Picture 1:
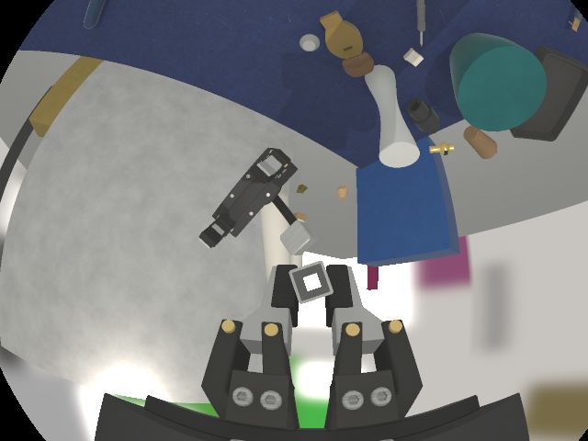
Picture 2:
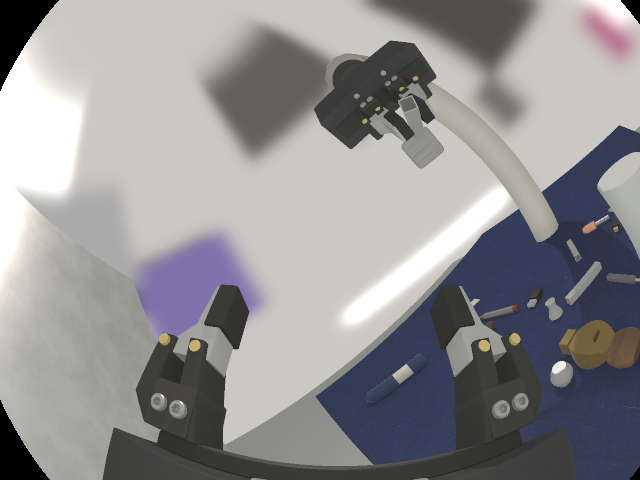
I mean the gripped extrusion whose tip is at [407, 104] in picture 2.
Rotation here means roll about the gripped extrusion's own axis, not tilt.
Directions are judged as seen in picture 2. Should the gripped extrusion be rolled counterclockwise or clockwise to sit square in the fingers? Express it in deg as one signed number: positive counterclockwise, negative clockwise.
19
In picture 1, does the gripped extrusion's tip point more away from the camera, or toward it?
Away
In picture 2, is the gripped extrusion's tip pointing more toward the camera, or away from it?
Toward
